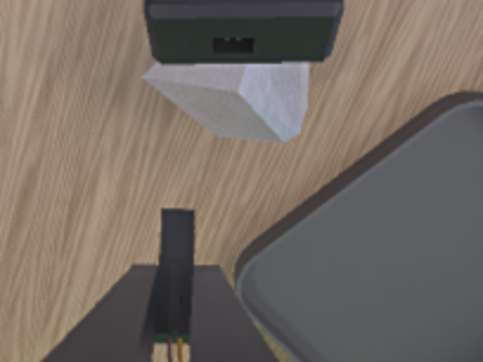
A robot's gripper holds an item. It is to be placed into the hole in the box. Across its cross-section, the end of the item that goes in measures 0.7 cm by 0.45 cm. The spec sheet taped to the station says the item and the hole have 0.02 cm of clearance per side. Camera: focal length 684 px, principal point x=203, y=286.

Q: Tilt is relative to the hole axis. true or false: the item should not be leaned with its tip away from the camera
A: true
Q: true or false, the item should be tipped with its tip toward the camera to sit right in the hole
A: true
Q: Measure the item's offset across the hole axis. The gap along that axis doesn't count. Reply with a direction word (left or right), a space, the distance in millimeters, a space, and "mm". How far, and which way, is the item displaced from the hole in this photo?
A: left 10.4 mm
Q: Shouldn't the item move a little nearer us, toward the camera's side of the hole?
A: Yes
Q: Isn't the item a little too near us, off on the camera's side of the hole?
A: No
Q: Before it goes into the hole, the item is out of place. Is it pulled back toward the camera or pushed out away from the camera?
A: Pushed out
